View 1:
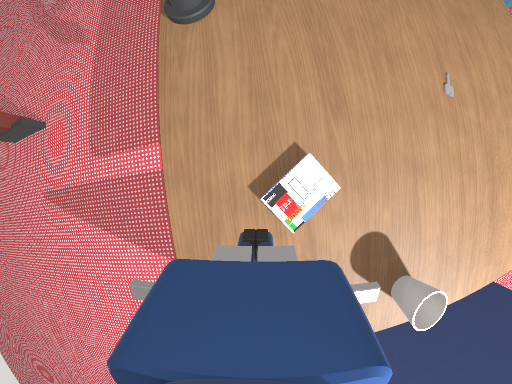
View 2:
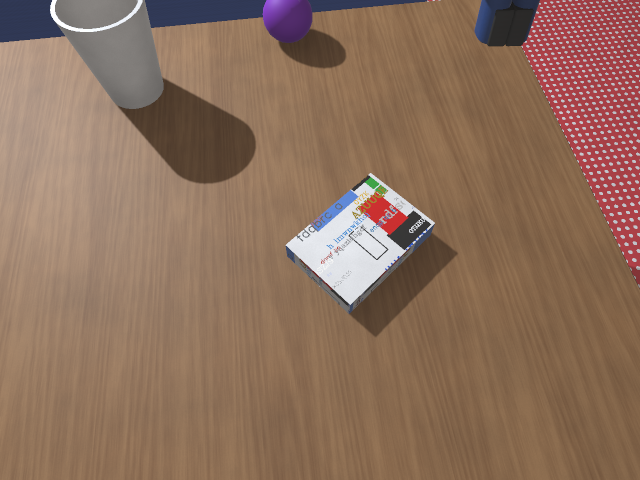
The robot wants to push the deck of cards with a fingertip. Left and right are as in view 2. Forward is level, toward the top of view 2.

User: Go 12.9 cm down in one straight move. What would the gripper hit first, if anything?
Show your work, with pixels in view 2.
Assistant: Path of the gripper's tip: [499, 36] to [442, 187]
Height above the table: 17.3 cm to 4.4 cm
Nothing is in the way.
Answer: Nothing
